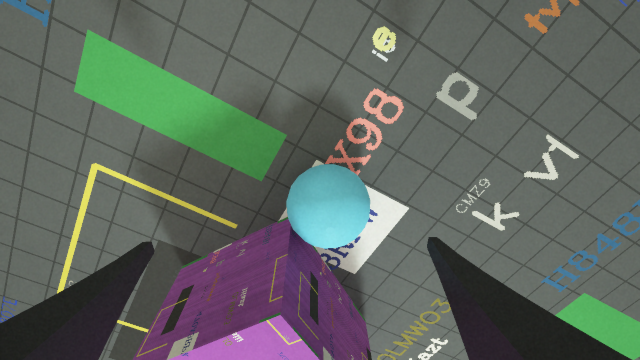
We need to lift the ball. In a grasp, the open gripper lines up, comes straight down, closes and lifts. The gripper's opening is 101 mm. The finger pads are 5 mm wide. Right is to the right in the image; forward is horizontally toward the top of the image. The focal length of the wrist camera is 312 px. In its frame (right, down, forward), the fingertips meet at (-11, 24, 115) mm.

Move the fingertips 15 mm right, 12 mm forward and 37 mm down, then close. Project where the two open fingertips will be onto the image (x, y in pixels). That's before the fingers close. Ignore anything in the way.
(216, 173) and (437, 170)

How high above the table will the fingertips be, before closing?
21 mm

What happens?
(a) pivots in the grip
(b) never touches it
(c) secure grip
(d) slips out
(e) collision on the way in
d
